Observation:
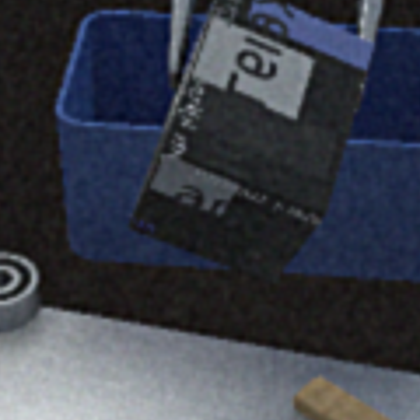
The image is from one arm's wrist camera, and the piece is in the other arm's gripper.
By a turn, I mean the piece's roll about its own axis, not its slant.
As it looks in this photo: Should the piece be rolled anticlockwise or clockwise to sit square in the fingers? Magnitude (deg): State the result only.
15 degrees anticlockwise

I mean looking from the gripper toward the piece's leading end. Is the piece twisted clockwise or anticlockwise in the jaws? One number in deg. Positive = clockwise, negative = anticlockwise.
-15
